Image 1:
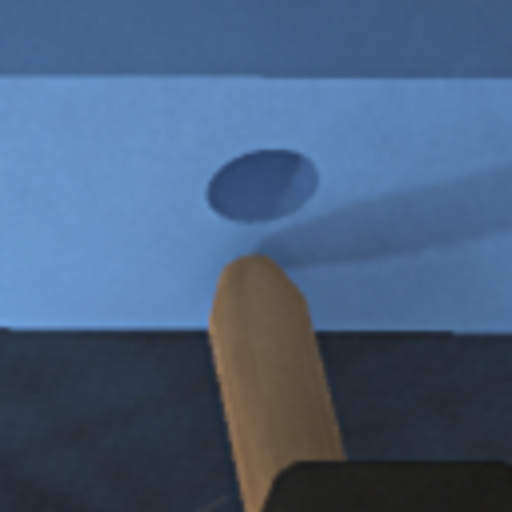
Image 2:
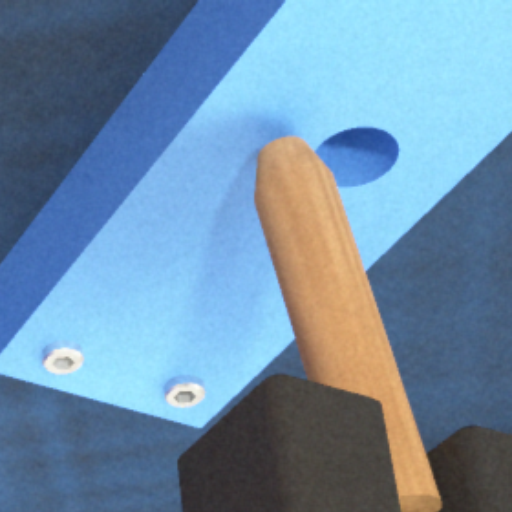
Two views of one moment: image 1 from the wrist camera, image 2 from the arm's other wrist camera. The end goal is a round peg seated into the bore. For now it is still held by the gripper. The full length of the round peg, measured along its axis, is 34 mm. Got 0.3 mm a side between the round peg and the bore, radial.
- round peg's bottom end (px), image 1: (249, 277)
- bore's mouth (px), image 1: (262, 187)
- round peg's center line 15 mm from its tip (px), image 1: (284, 435)
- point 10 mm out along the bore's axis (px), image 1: (279, 309)
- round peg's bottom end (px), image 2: (282, 152)
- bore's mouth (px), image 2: (354, 157)
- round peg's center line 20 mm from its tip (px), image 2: (346, 355)
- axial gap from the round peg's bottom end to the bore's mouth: 0.17 cm
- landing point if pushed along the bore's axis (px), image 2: (279, 137)
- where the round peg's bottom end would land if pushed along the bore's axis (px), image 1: (246, 257)
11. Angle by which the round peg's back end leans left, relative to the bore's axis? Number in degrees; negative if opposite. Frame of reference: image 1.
-3
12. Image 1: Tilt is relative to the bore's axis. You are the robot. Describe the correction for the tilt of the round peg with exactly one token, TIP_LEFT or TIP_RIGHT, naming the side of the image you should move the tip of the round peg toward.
TIP_RIGHT
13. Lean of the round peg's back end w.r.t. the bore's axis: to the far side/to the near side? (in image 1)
near side
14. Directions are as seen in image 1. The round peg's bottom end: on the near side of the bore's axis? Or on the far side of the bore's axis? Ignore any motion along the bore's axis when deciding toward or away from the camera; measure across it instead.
far side
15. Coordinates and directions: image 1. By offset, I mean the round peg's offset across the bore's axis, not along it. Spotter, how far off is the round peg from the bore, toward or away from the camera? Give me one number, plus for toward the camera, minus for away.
-6.9 mm
